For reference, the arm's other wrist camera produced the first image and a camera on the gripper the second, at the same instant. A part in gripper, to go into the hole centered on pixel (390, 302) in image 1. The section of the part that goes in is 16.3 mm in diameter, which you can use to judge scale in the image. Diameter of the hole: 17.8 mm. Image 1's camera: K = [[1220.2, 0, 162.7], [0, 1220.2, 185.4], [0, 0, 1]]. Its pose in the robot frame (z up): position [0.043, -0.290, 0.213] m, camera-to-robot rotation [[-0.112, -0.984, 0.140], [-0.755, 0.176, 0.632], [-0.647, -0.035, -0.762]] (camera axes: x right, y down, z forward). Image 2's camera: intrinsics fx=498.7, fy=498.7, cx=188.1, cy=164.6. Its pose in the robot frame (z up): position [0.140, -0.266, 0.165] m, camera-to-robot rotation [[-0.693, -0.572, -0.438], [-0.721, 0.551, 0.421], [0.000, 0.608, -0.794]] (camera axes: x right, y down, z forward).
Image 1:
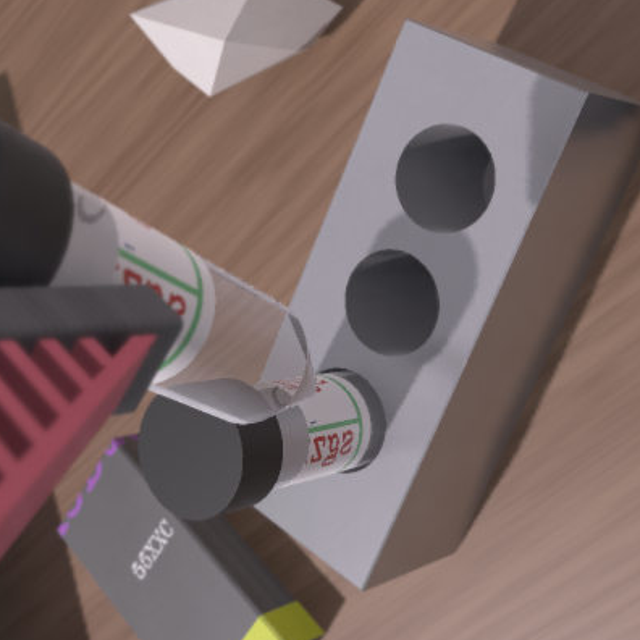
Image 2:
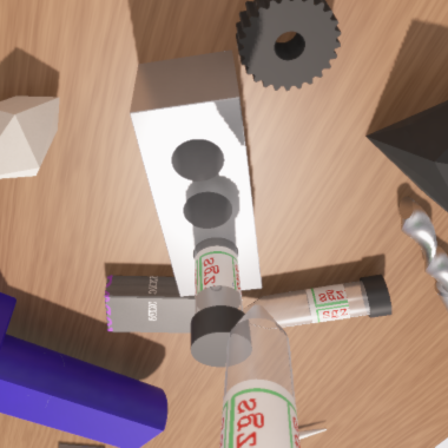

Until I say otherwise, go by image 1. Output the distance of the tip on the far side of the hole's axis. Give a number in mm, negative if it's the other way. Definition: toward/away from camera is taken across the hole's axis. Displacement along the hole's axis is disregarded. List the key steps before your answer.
Image 1: tip at (303, 385), hole at (390, 302)
Image 2: tip at (257, 310), hole at (207, 210)
Let g be the gap along the axis, d the offset away from image 1's camera, and s the offset downward in image 1
s ≈ 10.7 mm
In image 1 it looks 12.6 mm out along the axis: 0.5 g + 0.87 d - 0.05 s = 12.6
In image 2 it looks 13.4 mm across the axis (right is positive): -0.76 d + 0.65 s = 13.4
Solving: g = 41.0 mm, d = -8.5 mm
Answer: -8.5
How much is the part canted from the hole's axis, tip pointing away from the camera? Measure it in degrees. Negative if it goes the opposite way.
7
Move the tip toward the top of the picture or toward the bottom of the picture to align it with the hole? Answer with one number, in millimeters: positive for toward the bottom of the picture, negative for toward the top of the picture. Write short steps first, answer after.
Tip at (303, 385), hole at (390, 302)
Gap along the axis ≈ 40.9 mm
Pushed straight in, it lands at (446, 363)
Its miss has a component of 66.3 px toward the bottom of the picture
Scale that way ≈ 6.19 px/mm
Offset = 66.3 / 6.19 = 10.7 mm
Answer: -10.7
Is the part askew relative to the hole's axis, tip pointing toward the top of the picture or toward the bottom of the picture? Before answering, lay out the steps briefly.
Tip at (303, 385)
50 mm back along its center line: (79, 277)
If it were straight, that would be at (34, 429)
The difference has a component of 145.6 px toward the top of the picture
At about 9.7 px/mm, that's 145.6 / 9.7 = 15.0 mm
Its rear end leans asin(15.0 / 50) = 17° that way, so its tip points toward the bottom of the picture
Answer: Down
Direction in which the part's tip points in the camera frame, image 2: [0.12, -0.34, 0.93]
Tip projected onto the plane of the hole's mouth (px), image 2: (245, 214)
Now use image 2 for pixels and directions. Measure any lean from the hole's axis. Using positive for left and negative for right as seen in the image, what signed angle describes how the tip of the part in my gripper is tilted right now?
-5°
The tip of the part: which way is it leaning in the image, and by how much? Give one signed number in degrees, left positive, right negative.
-5°
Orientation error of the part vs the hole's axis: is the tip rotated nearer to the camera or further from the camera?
Further
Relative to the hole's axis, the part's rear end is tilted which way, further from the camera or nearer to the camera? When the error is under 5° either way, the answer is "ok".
Nearer
